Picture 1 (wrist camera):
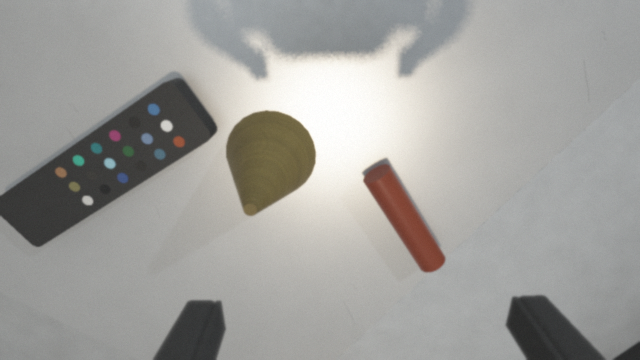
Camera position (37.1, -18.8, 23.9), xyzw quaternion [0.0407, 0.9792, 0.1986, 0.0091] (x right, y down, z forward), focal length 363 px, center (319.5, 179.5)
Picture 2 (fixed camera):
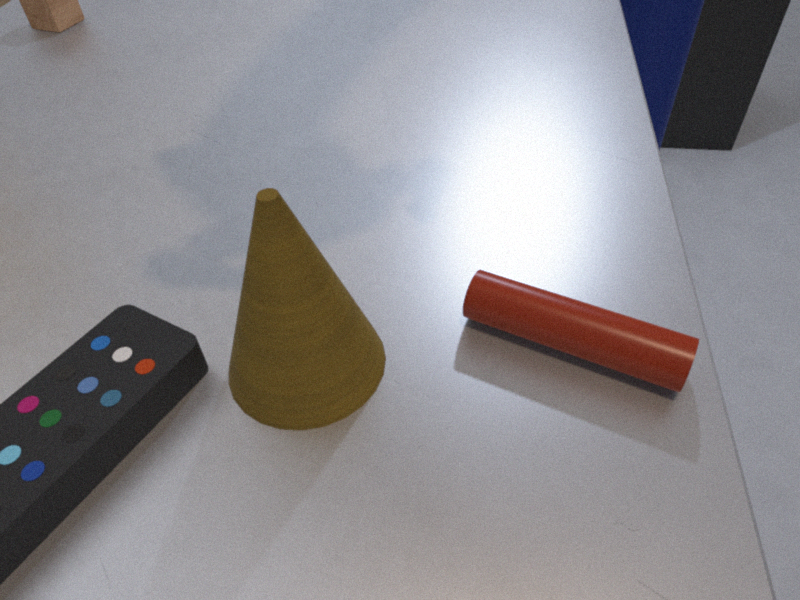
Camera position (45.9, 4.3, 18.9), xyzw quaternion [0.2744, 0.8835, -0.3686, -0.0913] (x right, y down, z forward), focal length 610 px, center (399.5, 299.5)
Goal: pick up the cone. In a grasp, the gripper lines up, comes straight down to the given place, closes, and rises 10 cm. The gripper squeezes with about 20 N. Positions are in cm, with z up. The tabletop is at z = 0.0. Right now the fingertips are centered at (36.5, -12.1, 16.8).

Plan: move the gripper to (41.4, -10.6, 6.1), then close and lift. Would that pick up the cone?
Yes
